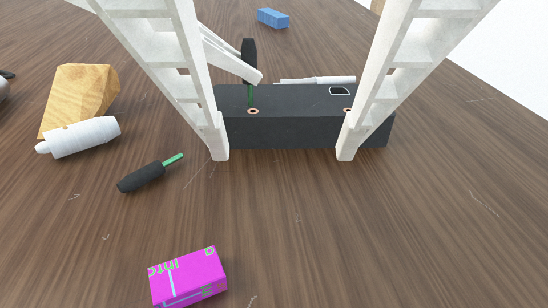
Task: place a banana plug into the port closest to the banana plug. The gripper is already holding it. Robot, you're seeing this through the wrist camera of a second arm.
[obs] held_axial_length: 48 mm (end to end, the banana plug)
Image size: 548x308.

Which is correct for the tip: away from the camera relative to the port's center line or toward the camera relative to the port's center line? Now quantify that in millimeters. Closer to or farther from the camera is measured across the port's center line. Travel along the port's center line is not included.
Away, 0.7 mm

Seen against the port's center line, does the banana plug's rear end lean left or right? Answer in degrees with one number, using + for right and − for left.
-1

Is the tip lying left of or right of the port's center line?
Left
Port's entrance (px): (253, 111)
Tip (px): (250, 106)
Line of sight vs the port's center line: 61°
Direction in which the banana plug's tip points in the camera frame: [0.00, 0.85, 0.53]
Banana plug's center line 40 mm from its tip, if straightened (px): (249, 52)
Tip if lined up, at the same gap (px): (252, 106)
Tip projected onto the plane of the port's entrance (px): (250, 110)
